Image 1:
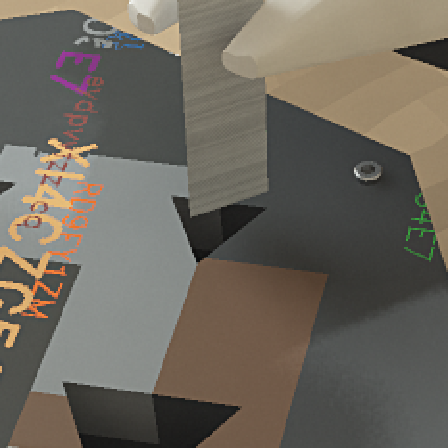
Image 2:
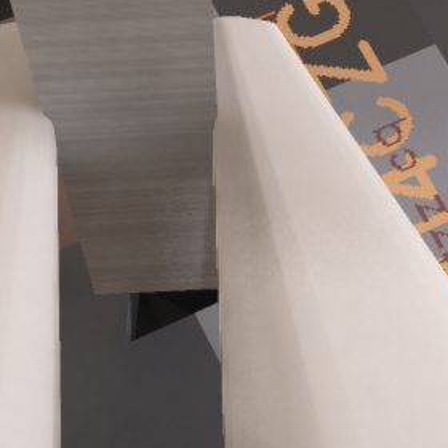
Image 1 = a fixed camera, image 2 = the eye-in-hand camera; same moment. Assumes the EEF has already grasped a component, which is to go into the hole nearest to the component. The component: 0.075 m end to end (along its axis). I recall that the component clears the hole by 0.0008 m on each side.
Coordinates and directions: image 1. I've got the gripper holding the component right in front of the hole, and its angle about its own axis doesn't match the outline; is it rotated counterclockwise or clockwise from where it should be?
It's rotated 23.4° clockwise from where it should be.

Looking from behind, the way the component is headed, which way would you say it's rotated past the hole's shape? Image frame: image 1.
Clockwise.

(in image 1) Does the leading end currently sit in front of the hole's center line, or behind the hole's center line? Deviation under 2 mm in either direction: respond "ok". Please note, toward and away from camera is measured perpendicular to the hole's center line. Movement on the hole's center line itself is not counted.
ok

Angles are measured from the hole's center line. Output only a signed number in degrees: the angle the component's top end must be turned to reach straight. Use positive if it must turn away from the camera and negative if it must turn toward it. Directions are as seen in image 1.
3.0

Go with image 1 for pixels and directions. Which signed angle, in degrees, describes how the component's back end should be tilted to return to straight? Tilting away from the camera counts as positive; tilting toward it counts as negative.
+3.0°

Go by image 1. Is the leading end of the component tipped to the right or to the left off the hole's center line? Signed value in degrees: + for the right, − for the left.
-2.1

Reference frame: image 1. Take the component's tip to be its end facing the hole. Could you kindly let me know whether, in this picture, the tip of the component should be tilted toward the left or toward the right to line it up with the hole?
The tip should be tilted toward the right.

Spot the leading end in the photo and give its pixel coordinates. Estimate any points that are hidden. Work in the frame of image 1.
(220, 191)

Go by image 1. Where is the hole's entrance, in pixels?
(212, 222)

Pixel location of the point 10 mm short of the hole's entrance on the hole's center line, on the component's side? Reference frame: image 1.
(207, 174)

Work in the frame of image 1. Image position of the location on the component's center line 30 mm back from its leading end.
(213, 45)

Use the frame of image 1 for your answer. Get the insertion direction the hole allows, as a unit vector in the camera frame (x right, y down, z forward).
[0.04, 0.76, 0.65]

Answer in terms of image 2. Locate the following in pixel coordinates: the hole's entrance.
(176, 275)

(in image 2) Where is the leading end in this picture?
(160, 259)

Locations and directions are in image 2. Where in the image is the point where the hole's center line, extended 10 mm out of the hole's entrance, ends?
(177, 239)

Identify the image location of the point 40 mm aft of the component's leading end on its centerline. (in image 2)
(127, 56)

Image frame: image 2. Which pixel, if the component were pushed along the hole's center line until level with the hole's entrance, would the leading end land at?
(159, 282)

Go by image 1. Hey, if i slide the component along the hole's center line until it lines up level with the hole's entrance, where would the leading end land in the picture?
(223, 223)

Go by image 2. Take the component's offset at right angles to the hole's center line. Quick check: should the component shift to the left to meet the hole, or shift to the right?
It should shift to the right.

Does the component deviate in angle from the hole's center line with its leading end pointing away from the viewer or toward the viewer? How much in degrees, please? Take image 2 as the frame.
Toward, 0.6°
